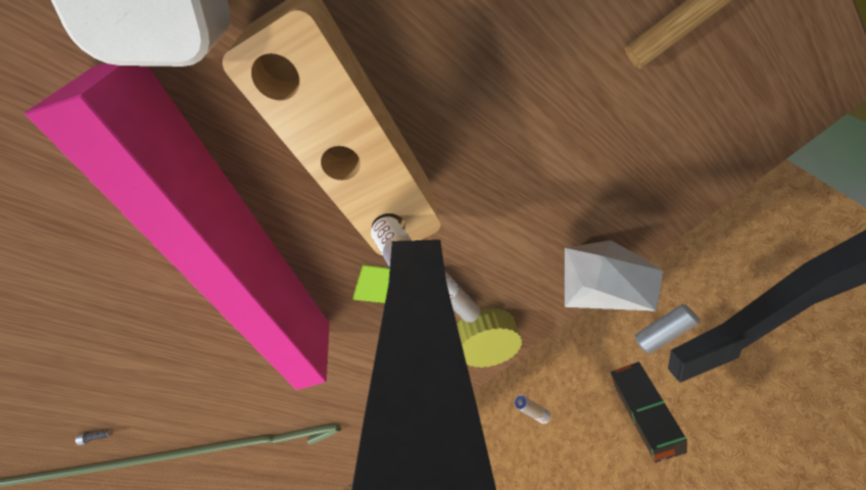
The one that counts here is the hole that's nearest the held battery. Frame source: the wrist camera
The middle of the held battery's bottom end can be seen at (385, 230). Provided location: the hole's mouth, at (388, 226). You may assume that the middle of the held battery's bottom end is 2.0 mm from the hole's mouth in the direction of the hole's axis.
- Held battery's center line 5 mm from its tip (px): (389, 235)
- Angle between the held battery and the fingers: 20°
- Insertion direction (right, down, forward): [-0.15, -0.65, 0.75]
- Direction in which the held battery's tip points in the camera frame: [-0.39, -0.49, 0.78]
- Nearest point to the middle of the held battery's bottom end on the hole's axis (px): (388, 229)
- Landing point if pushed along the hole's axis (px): (385, 227)
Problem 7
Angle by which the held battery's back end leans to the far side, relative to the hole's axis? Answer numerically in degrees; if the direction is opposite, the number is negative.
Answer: -8
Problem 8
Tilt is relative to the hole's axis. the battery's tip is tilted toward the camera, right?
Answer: no
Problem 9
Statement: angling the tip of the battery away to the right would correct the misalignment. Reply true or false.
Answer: true
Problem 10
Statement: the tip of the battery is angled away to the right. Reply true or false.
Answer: false
